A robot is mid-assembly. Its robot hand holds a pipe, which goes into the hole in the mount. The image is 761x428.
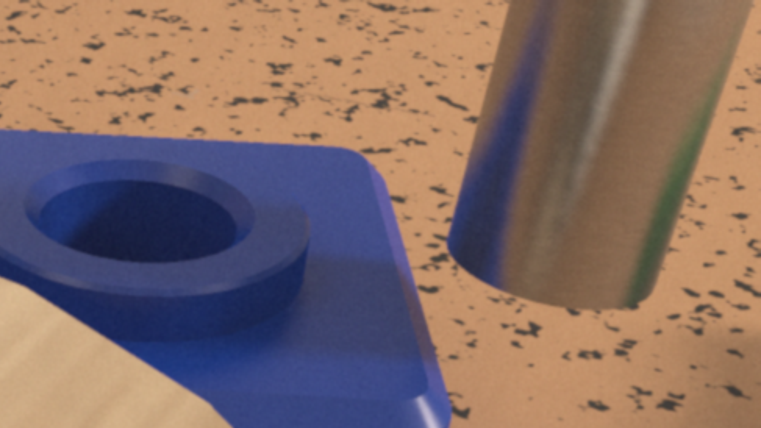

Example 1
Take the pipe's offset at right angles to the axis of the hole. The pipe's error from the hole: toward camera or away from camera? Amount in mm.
Toward camera, 0.9 mm.

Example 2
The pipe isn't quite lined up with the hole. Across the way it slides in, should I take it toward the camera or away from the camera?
away

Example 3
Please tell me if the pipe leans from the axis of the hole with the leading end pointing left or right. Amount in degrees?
Left, 3.0°

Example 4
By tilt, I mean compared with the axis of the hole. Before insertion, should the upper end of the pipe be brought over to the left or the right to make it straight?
left

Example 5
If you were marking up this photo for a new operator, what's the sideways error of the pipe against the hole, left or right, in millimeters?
Right, 30.0 mm

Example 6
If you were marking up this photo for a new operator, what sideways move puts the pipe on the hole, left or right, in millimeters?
Left, 30.0 mm

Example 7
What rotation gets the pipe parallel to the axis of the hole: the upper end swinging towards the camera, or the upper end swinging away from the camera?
Towards

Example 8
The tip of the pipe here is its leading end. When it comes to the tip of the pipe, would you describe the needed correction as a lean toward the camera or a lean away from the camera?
Away

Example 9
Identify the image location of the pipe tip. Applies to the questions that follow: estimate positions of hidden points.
x=549, y=260

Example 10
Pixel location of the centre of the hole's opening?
x=138, y=208

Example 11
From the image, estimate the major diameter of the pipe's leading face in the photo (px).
213 px

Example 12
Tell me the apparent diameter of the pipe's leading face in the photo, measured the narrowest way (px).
84 px

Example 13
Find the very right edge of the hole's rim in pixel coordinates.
x=238, y=221

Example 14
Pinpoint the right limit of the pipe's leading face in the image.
x=655, y=279

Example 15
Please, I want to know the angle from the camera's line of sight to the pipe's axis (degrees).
66.1°

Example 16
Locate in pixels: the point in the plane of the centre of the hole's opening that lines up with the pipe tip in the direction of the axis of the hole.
x=547, y=267

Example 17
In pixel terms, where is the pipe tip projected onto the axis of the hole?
x=139, y=201
